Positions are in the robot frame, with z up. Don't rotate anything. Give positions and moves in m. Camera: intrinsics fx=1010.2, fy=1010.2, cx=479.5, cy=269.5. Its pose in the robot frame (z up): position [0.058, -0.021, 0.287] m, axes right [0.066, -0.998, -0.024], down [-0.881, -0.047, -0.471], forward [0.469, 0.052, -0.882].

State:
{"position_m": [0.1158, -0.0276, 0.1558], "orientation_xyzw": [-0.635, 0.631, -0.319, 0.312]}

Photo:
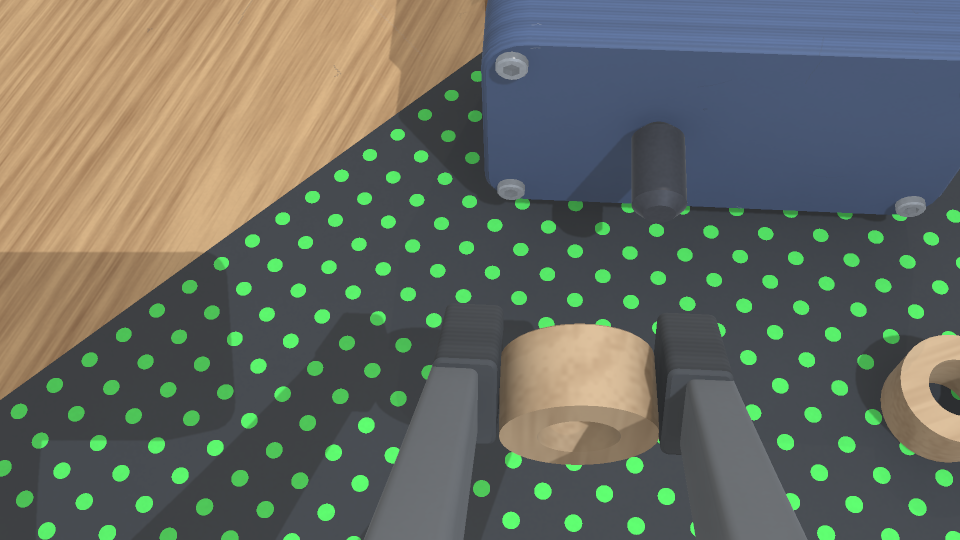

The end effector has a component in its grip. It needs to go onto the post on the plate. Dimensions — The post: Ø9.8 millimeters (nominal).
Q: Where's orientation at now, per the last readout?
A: [-0.635, 0.631, -0.319, 0.312]
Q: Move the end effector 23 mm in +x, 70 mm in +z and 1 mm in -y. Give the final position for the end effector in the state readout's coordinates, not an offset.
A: [0.1388, -0.0286, 0.2258]
